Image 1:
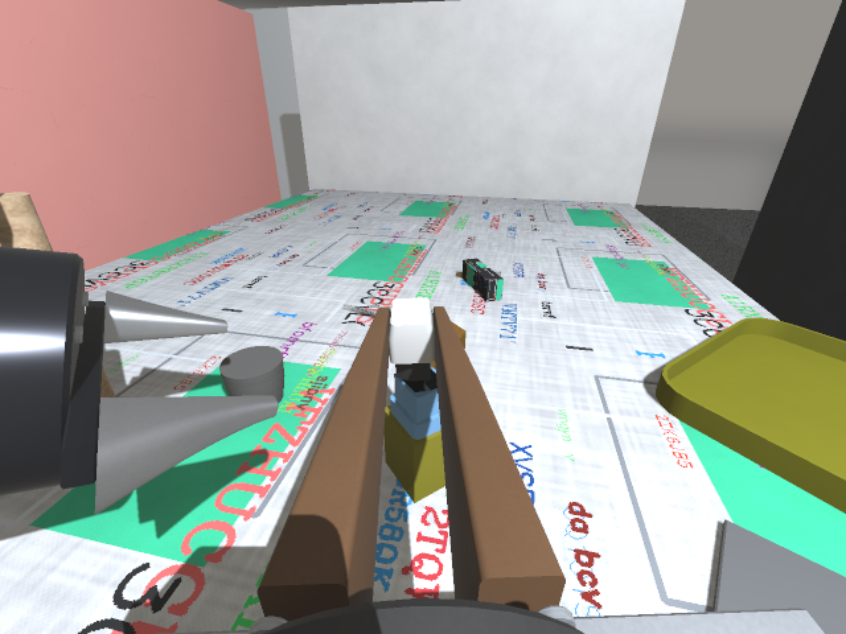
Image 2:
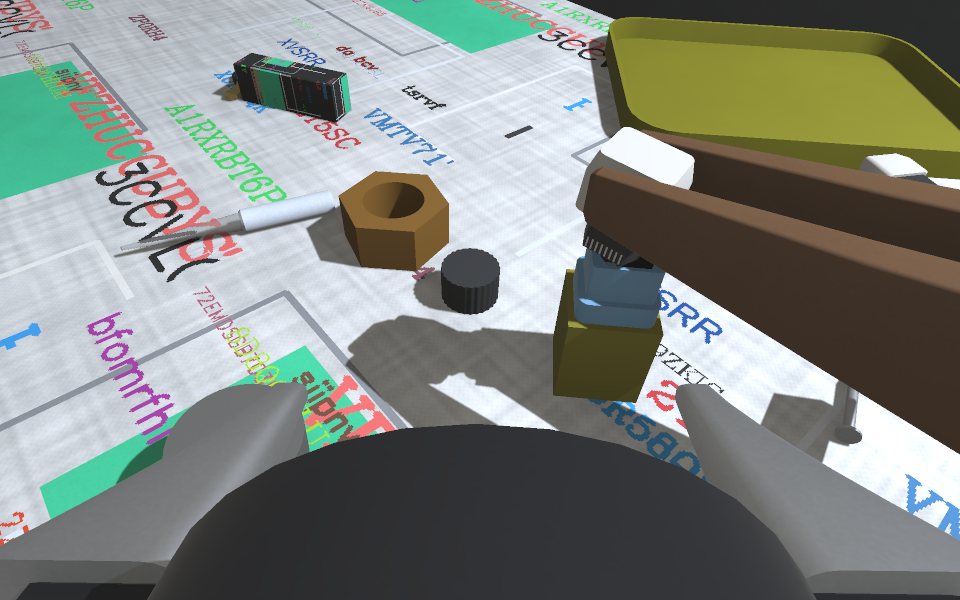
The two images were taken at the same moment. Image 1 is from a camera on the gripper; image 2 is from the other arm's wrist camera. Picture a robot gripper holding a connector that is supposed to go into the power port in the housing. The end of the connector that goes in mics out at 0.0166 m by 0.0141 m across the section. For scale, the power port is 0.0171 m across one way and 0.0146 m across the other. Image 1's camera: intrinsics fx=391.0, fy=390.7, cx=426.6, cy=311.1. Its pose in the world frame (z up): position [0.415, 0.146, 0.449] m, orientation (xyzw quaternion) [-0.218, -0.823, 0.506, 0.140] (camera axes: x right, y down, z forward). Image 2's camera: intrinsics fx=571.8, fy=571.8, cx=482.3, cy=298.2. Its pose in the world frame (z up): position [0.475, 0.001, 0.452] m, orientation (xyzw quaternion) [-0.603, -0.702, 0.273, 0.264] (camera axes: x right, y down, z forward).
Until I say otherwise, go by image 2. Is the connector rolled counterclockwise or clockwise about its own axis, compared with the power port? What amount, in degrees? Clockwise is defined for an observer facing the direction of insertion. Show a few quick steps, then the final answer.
Across its tip, its midline runs from (586, 228) to (640, 257)
Matched to the power port, that would run from (583, 238) to (642, 246)
So it's rolled about 31° clockwise
Answer: 31° clockwise
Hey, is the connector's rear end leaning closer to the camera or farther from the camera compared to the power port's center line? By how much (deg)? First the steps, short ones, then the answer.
If it were straight, the connector would be seen about 52° from end-on
It's seen about 49° from end-on
Its rear end leans 52 - 49 = 3° closer to the camera, so its tip points farther from the camera
Answer: 3° closer
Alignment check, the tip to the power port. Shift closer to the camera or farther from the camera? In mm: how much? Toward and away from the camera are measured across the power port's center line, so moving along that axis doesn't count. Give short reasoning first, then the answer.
Image 2: tip at (612, 242), power port at (626, 249)
Image 1: tip at (413, 367), power port at (422, 378)
Let g be the gap along the axis, d the offset away from image 2's camera, and s the offset to the right in image 2
s ≈ -4.2 mm
In image 2 it looks 1.0 mm out along the axis: 0.78 g + 0.62 d + 0.01 s = 1.0
In image 1 it looks -3.8 mm across the axis (right is positive): 0.95 d + 0.31 s = -3.8
Solving: g = 3.4 mm, d = -2.6 mm
Answer: 2.6 mm farther
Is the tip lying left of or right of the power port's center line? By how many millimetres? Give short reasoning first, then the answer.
Tip at (612, 242), power port at (626, 249)
Gap along the axis ≈ 3.4 mm
Pushed straight in, it lands at (610, 251)
Its miss has a component of 15.4 px left
Scale that way ≈ 3.67 px/mm
Offset = 15.4 / 3.67 = 4.2 mm
Answer: 4.2 mm left
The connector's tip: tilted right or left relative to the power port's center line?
Left
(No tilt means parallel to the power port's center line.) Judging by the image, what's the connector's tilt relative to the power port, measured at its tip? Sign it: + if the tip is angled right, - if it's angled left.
-5°
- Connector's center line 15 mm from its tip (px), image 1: (412, 339)
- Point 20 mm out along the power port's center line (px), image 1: (422, 338)
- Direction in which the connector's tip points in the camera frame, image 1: [0.01, 0.84, 0.54]
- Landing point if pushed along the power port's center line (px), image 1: (413, 374)
